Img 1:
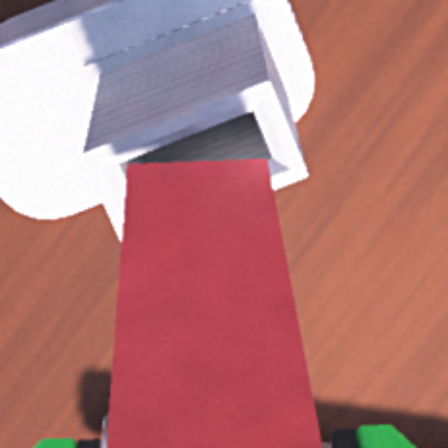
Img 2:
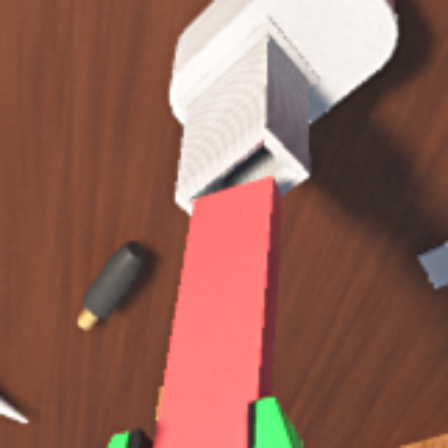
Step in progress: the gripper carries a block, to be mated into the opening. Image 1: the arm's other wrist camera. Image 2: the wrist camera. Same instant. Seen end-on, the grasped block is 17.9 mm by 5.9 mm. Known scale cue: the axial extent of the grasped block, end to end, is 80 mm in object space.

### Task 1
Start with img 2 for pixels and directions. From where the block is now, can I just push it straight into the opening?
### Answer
No. Turn the block 21° counterclockwise, as seen from its back end. Then slide it straight in.
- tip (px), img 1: (197, 182)
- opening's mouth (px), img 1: (196, 165)
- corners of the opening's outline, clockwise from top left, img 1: (117, 168), (254, 114), (274, 162), (138, 215)
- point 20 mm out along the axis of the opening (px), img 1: (197, 226)
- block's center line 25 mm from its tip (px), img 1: (203, 275)
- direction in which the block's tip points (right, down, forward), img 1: [-0.08, -0.24, 0.97]
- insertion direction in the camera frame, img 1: [-0.06, -0.20, 0.98]
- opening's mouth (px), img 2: (241, 188)
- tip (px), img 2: (238, 199)
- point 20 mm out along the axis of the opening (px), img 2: (237, 251)
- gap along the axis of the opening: 4 mm
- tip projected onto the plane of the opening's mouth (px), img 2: (239, 186)
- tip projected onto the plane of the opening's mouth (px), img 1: (197, 169)
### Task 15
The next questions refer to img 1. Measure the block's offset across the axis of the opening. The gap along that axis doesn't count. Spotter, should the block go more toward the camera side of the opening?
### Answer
Yes
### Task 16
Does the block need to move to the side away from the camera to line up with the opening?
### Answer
No
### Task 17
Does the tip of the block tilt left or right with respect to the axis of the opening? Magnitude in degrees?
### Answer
1° left
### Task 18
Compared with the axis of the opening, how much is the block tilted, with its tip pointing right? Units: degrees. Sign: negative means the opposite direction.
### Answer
-1
